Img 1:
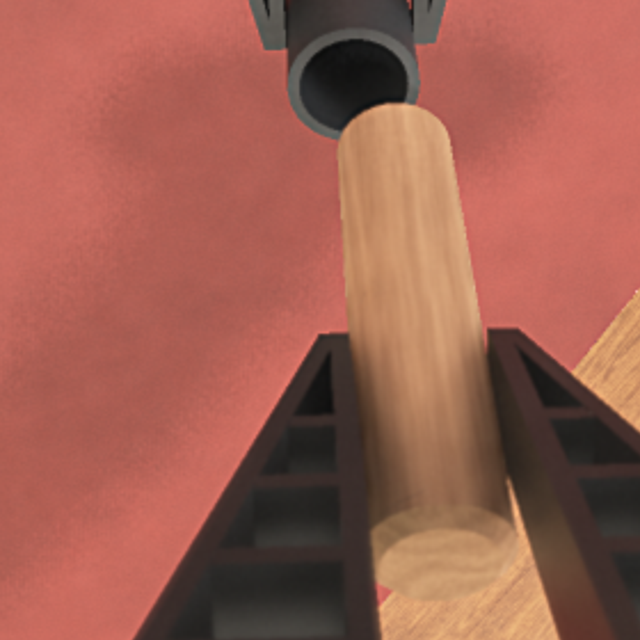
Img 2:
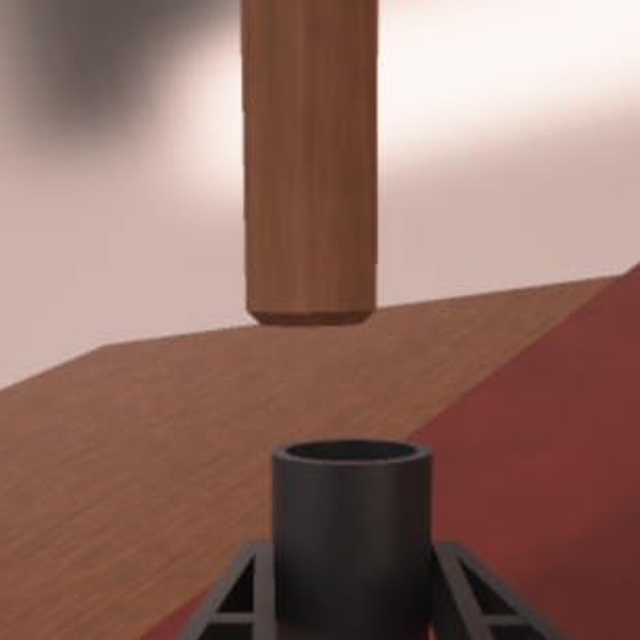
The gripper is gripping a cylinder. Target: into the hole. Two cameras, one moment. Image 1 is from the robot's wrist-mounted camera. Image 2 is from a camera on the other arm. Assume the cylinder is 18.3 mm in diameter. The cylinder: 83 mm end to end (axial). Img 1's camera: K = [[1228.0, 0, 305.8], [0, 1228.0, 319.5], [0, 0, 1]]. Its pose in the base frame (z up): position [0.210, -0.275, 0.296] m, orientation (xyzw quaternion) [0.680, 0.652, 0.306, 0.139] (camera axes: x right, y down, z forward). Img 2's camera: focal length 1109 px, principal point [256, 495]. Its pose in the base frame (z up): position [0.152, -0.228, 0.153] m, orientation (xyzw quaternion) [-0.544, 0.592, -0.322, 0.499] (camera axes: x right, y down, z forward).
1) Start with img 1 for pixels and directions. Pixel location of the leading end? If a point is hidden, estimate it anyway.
[392, 143]
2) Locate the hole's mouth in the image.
[353, 87]
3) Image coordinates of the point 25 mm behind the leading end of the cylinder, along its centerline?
[404, 242]
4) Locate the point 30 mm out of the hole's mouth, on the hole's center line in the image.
[362, 193]
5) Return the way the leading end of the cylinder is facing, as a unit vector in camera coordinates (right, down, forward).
[-0.02, -0.69, 0.72]
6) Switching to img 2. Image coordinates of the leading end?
[311, 323]
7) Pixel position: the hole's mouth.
[351, 450]
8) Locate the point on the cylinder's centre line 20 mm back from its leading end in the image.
[310, 176]
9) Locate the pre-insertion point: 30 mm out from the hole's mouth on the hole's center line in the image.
[351, 236]
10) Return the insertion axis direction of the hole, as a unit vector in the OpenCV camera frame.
[0.02, 0.98, 0.20]
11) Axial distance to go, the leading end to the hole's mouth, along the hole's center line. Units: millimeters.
18 mm
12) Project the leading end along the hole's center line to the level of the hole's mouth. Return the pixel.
[312, 451]
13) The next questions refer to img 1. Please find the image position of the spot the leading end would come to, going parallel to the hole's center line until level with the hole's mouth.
[385, 82]
